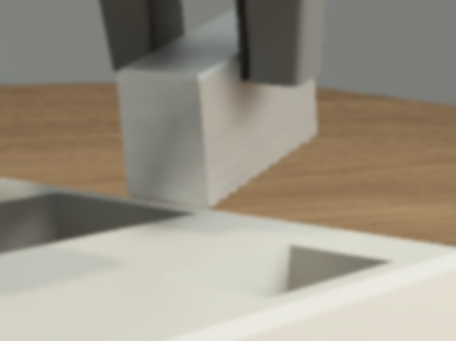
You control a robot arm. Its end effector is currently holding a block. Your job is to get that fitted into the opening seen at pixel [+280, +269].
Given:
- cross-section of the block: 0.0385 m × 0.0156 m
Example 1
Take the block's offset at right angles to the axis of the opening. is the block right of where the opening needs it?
no
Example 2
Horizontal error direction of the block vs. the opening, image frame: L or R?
L
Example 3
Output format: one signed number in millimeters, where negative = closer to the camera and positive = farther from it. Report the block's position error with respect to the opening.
42
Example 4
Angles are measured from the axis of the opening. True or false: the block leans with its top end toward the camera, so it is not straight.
True
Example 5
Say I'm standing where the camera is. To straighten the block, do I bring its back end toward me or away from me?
Away
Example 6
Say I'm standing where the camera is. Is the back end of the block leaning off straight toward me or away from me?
Toward
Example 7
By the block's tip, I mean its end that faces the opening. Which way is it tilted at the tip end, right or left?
right
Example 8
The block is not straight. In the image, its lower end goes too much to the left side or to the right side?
right
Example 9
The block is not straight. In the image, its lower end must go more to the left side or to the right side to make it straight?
left
